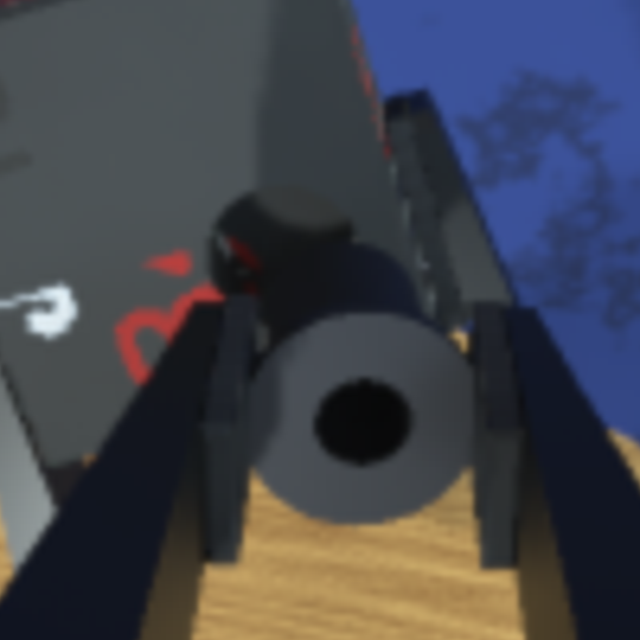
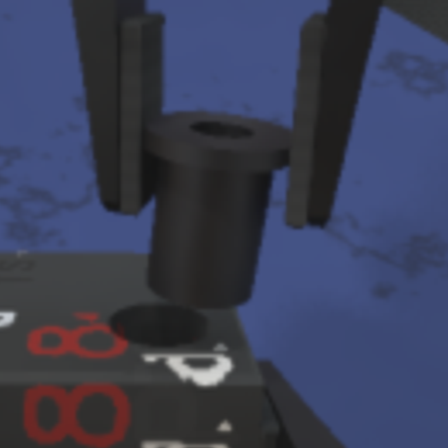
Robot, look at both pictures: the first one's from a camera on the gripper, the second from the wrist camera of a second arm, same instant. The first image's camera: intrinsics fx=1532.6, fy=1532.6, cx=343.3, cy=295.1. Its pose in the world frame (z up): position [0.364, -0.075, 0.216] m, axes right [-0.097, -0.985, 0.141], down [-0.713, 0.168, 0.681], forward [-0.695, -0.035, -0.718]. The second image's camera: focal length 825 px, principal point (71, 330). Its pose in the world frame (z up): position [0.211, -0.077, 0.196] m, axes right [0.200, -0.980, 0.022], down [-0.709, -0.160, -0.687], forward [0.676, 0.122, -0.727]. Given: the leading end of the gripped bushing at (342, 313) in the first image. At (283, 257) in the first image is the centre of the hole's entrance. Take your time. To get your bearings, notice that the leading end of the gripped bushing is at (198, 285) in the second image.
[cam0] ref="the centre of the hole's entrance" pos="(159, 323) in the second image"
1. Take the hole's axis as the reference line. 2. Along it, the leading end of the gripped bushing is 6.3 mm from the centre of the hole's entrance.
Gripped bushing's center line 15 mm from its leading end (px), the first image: (360, 404)
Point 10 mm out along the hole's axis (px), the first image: (278, 309)
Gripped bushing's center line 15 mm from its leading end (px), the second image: (218, 154)
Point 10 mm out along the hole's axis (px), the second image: (162, 244)
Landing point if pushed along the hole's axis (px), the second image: (195, 336)
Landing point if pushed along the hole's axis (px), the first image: (342, 281)
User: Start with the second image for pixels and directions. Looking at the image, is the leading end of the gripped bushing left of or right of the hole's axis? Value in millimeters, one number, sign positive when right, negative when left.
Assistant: +4
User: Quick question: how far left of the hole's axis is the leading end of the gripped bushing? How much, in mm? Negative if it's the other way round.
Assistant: -4
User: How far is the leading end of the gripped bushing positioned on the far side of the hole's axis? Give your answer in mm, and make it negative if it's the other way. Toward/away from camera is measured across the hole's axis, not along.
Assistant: -3
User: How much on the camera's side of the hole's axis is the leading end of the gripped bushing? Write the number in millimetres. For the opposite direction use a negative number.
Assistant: +3
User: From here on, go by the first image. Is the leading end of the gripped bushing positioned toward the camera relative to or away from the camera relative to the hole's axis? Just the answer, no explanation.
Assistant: Away
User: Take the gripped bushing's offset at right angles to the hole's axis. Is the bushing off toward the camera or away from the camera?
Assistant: away from the camera
